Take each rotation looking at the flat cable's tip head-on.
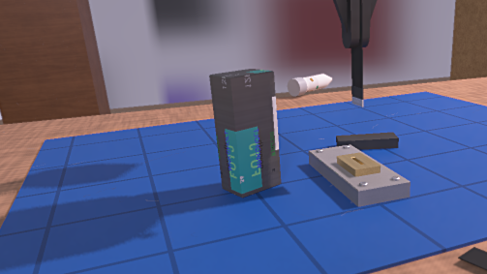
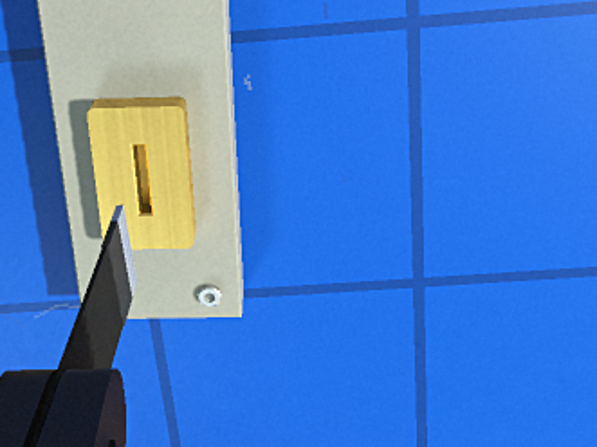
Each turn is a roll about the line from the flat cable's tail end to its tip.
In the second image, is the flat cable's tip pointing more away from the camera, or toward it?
away
